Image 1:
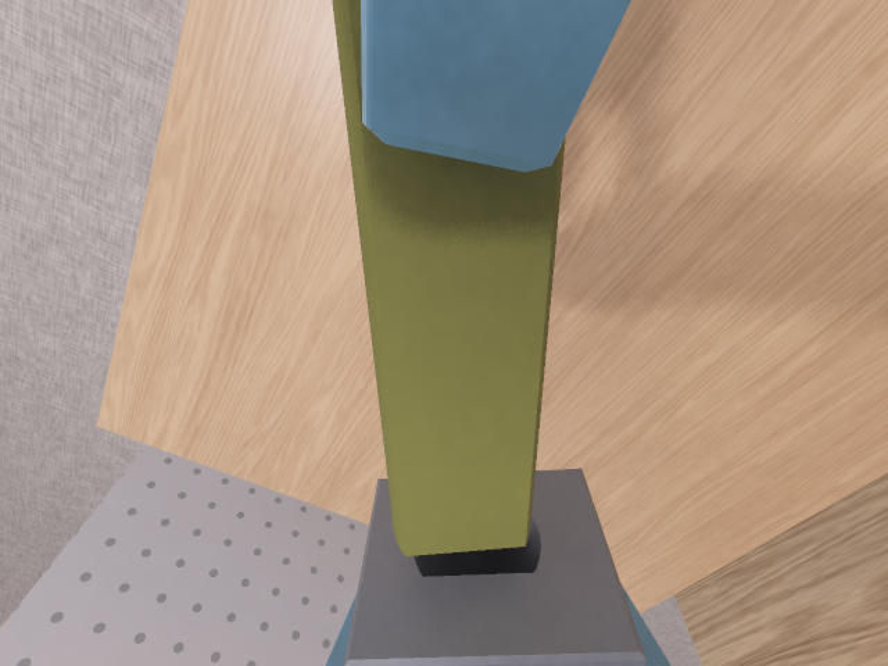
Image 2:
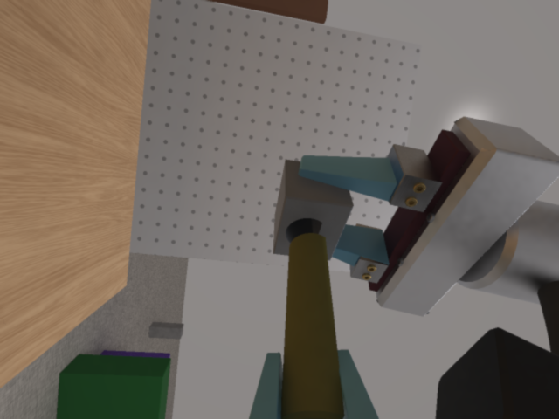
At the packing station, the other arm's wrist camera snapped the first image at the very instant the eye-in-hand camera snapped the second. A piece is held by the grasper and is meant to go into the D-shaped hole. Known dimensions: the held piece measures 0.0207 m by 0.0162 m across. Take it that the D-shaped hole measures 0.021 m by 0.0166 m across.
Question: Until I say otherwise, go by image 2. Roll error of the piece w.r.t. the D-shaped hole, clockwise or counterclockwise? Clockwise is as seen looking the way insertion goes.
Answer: Counterclockwise
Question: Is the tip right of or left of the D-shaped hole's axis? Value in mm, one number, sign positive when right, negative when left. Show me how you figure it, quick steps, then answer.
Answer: Tip at (310, 247), D-shaped hole at (306, 233)
Gap along the axis ≈ 7.2 mm
Pushed straight in, it lands at (309, 237)
Its miss has a component of 2.9 px right
Scale that way ≈ 1.99 px/mm
Offset = 2.9 / 1.99 = 1.5 mm
Answer: 1.5
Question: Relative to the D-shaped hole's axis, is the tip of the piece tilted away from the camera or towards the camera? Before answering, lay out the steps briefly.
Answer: If it were straight, the piece would be seen about 48° from end-on
It's seen about 44° from end-on
Its rear end leans 48 - 44 = 4° towards the camera, so its tip points away from the camera
Answer: Away
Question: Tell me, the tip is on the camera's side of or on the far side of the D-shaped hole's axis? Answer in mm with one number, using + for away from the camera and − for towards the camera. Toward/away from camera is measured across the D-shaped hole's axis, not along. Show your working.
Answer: Image 2: tip at (310, 247), D-shaped hole at (306, 233)
Image 1: tip at (461, 522), D-shaped hole at (476, 538)
Let g be the gap along the axis, d the offset away from image 2's camera, and s the offset to the right in image 2
s ≈ 1.4 mm
In image 2 it looks 6.8 mm out along the axis: 0.71 g + 0.71 d - 0.01 s = 6.8
In image 1 it looks -2.0 mm across the axis (right is positive): -0.97 d + 0.25 s = -2.0
Solving: g = 7.2 mm, d = 2.4 mm
Answer: 2.4
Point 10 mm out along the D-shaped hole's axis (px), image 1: (472, 498)
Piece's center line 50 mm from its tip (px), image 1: (456, 179)
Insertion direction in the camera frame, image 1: [0.09, 0.86, 0.50]
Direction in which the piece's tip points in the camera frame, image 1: [0.03, 0.89, 0.45]
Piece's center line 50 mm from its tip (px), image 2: (314, 350)
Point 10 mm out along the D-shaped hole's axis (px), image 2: (307, 248)
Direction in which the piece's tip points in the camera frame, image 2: [0.06, -0.59, 0.81]
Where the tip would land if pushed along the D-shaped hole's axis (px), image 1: (464, 550)
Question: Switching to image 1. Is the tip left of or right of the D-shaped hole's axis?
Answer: Left
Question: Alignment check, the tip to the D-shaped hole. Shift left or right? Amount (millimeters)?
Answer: Right, 2.1 mm
